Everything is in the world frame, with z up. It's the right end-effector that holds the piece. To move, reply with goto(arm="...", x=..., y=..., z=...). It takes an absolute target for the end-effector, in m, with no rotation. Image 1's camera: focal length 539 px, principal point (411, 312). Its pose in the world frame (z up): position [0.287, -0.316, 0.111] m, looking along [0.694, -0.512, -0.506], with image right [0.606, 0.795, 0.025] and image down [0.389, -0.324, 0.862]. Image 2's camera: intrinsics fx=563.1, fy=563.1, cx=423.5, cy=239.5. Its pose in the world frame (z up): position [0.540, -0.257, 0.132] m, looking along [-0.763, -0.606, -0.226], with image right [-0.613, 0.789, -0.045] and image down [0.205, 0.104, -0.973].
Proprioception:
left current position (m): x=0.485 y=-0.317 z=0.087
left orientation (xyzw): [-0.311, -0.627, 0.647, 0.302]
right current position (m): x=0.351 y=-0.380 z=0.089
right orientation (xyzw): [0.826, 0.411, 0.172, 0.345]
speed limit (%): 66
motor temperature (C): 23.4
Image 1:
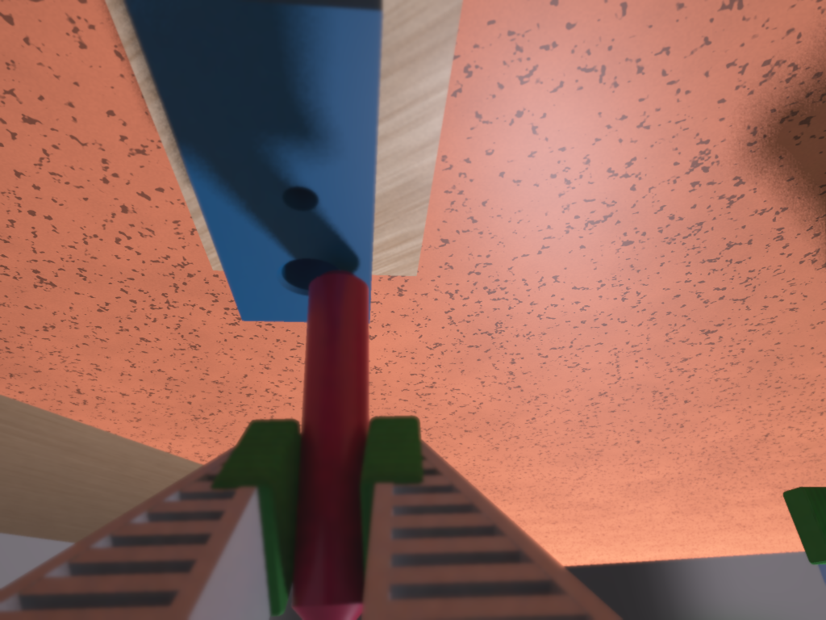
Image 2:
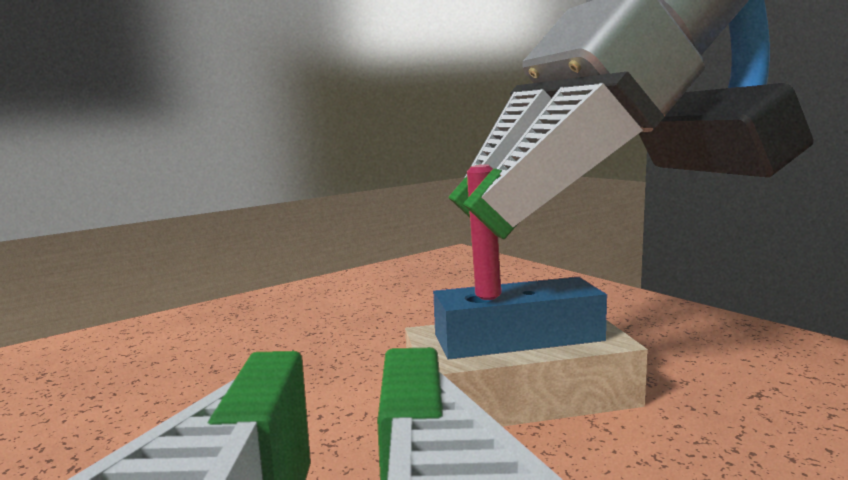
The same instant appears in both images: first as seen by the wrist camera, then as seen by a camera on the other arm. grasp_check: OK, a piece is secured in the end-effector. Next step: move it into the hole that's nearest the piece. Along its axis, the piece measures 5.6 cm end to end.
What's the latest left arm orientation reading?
[-0.311, -0.627, 0.647, 0.302]
